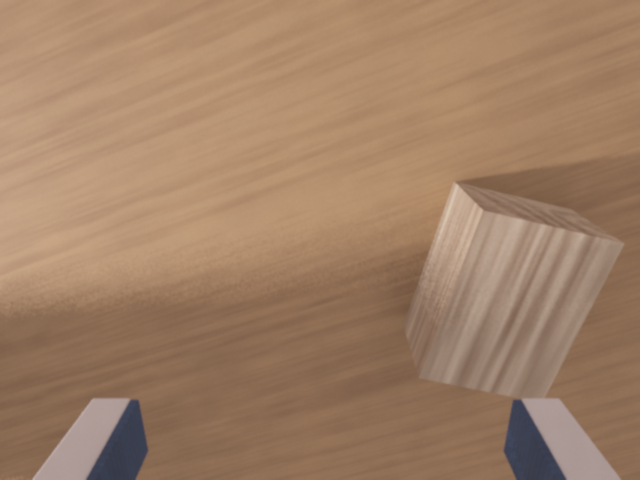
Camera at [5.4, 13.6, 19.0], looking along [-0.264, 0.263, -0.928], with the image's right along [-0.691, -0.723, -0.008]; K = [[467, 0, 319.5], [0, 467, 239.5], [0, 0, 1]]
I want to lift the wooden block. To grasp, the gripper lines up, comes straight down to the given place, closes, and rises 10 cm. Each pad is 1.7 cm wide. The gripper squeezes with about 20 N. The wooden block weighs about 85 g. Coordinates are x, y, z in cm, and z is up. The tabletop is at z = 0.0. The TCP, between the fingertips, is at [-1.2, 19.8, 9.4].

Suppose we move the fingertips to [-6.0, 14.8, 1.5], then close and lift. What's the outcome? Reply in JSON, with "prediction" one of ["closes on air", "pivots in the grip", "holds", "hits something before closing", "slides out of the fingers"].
{"prediction": "holds"}

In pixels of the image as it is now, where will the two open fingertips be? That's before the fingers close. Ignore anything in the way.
[379, 286] and [607, 285]

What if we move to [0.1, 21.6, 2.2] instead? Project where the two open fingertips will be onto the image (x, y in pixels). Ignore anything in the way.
[154, 299] and [388, 299]

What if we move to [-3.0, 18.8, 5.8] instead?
[243, 359] and [526, 359]
